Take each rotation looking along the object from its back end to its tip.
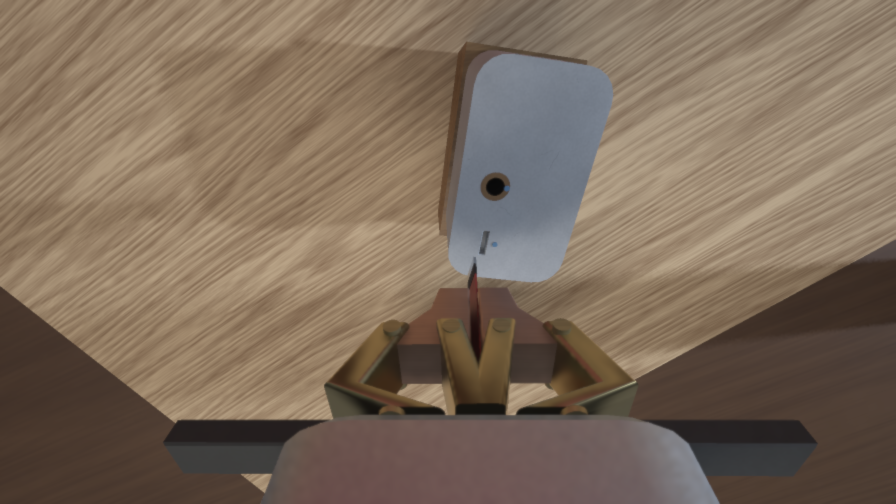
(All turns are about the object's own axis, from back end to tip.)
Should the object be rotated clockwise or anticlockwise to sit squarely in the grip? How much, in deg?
15 deg anticlockwise
